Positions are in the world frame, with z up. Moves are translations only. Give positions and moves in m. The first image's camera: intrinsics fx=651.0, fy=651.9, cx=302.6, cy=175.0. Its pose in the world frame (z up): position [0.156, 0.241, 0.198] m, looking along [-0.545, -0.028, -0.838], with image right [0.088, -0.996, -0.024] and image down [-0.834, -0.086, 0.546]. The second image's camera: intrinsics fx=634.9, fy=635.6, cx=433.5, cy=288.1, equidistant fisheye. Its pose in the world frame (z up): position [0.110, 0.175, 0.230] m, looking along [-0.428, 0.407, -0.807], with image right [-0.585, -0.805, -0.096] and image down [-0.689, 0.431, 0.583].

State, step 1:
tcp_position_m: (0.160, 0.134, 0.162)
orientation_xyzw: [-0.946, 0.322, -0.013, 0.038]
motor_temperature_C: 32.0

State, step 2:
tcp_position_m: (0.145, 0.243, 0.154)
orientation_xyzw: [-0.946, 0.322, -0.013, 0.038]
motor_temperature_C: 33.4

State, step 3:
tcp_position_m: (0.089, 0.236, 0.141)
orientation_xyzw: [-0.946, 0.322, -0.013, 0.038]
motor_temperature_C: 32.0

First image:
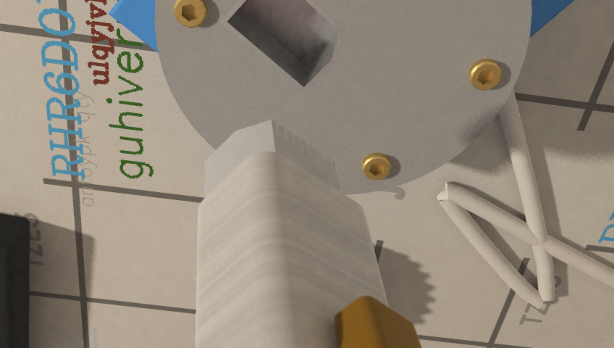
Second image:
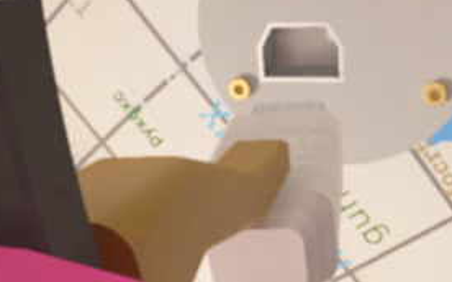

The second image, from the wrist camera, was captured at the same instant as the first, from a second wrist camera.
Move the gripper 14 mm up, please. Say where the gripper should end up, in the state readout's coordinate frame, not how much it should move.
(0.089, 0.236, 0.155)
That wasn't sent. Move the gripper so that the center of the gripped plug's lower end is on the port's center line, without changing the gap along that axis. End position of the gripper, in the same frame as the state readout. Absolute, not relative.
(0.101, 0.236, 0.141)
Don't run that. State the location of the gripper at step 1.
(0.160, 0.134, 0.162)
